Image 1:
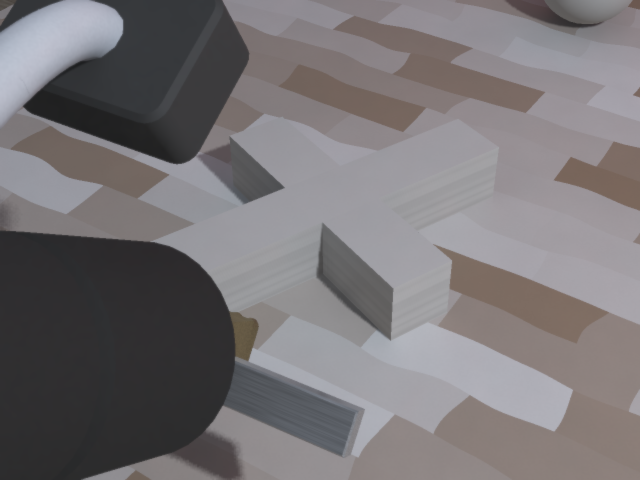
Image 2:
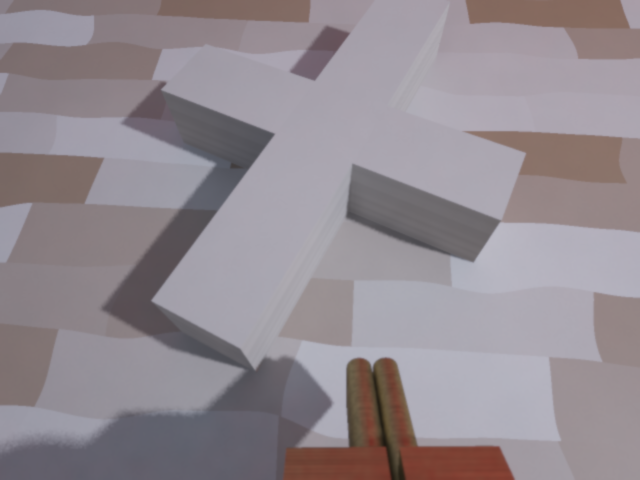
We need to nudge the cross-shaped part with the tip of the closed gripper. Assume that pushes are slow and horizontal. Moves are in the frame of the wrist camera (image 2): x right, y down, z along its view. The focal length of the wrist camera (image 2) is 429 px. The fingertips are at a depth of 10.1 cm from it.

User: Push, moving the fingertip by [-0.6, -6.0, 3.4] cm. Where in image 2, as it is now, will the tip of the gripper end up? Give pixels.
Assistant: [340, 156]

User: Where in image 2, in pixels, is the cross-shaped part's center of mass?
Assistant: [332, 147]

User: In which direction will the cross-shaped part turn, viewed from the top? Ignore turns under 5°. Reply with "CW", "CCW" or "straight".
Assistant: straight

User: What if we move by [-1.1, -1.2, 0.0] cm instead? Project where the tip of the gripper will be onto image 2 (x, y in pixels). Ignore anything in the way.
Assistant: [322, 333]

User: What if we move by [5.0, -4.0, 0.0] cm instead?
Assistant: [585, 214]

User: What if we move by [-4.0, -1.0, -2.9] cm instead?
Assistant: [152, 381]
